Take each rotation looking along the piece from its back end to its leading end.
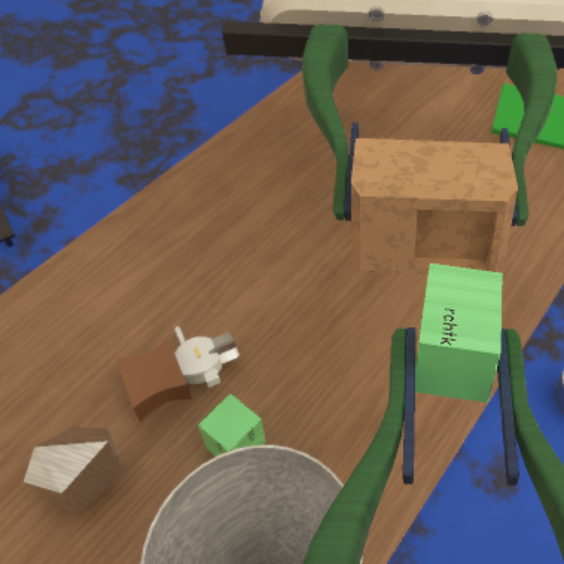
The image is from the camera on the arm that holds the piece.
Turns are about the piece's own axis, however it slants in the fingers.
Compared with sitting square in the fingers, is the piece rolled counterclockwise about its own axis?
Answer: no
